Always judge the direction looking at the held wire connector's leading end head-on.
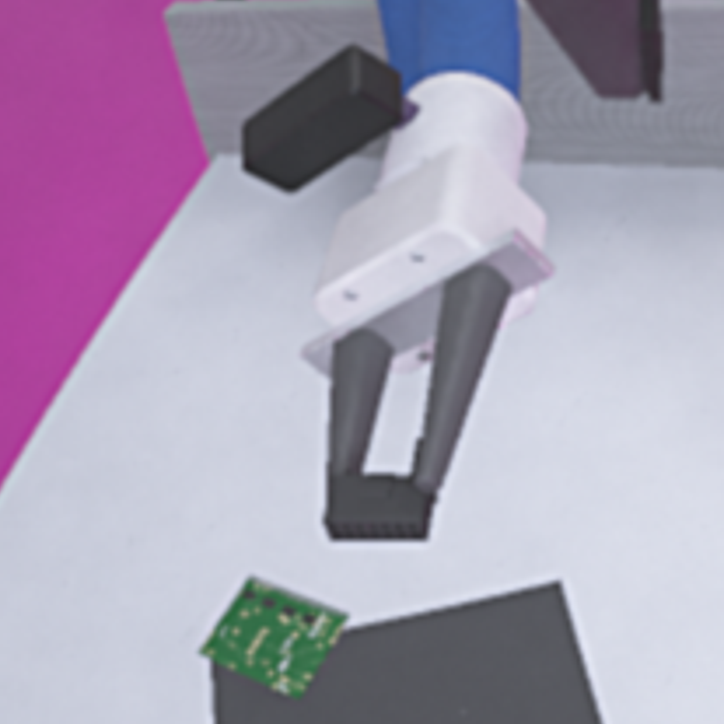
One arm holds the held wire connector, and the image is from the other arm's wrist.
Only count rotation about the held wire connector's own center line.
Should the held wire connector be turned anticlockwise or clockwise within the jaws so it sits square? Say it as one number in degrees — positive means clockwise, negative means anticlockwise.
-31.4
